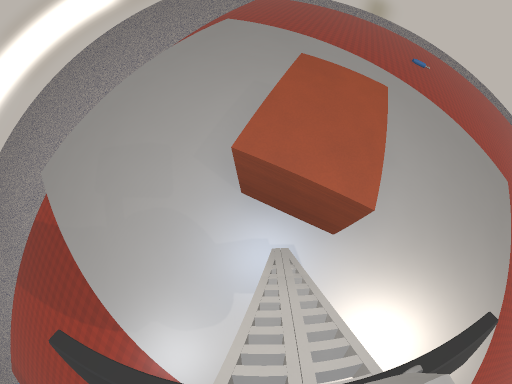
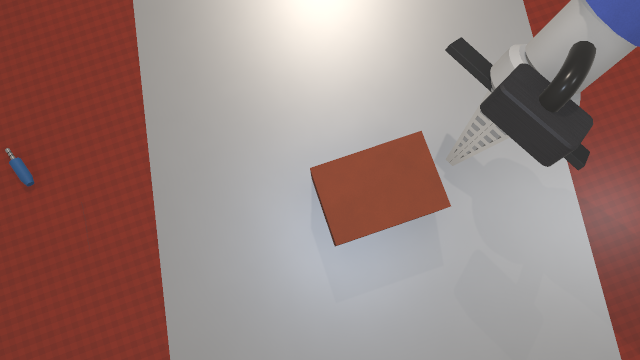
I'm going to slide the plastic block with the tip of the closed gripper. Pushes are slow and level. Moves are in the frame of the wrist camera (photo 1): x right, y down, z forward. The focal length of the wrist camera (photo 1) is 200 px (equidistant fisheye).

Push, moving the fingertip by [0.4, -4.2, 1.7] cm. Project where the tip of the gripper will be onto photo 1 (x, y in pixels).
[283, 173]

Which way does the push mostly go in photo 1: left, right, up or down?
up

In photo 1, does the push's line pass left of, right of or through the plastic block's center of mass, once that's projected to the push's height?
Left of it

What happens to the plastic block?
It slides, and turns clockwise by about 10° (seen from above).
